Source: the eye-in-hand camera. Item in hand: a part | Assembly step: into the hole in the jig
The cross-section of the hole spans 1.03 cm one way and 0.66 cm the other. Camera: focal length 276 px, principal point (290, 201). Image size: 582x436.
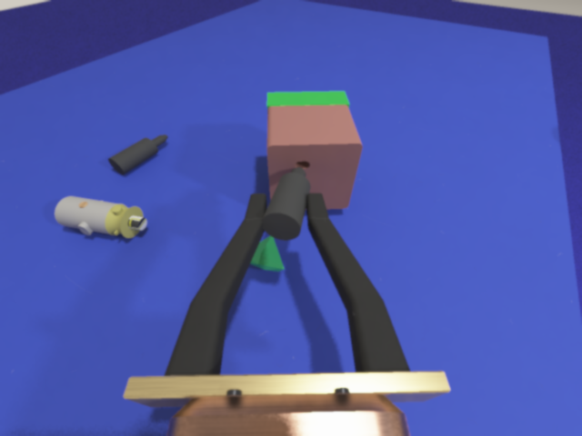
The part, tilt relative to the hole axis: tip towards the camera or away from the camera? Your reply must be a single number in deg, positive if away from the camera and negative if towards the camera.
12
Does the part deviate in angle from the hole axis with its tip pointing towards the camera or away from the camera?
Away
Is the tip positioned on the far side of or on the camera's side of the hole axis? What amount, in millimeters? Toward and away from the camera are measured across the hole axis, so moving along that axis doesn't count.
Far side, 1.3 mm
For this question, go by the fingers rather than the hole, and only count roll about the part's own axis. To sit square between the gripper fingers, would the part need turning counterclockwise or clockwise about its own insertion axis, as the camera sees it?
Counterclockwise
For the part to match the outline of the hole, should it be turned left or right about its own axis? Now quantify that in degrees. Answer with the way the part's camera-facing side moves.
Left, 12°
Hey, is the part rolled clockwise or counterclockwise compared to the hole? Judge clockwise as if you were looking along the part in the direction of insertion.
Clockwise
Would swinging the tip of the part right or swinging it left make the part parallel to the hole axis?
Left
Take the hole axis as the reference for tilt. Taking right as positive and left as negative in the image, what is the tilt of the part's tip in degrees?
12°
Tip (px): (300, 169)
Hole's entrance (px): (302, 165)
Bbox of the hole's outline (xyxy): [295, 161, 309, 168]
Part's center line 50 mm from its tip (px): (284, 215)
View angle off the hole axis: 40°
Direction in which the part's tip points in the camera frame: [0.19, -0.59, 0.79]
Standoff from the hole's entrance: 2.4 mm
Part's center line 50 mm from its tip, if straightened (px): (306, 227)
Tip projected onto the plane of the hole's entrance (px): (299, 166)
